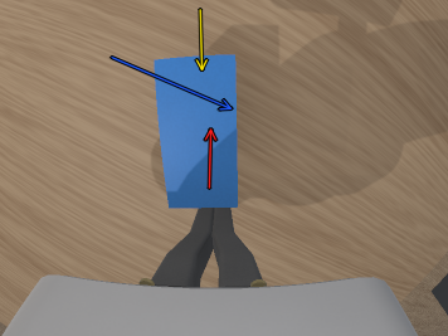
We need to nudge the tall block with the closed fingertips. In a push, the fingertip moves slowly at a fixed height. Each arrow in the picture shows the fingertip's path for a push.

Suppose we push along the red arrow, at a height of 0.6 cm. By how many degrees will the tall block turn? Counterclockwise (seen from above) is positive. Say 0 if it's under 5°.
0
